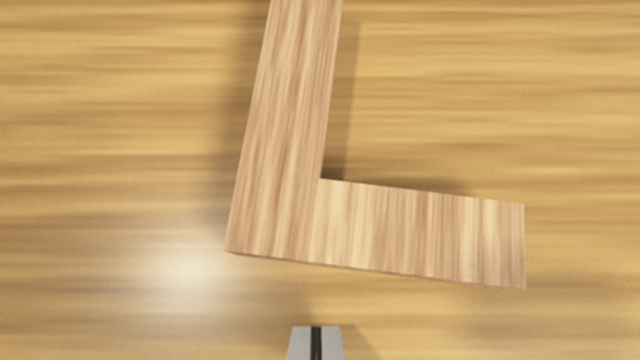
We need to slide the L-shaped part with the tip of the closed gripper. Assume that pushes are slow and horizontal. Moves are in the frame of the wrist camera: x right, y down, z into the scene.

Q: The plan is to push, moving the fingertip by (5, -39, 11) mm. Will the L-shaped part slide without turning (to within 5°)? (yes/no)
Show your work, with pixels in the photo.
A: The push goes from (316, 350) to (331, 228).
In the photo, it goes mostly up.
The center of mass is at (336, 164).
The push's line passes through the center of mass.
Pushing up, through the center of mass, slides it with almost no turn.
Answer: yes

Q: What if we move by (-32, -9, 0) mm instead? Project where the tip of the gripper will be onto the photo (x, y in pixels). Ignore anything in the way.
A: (218, 324)
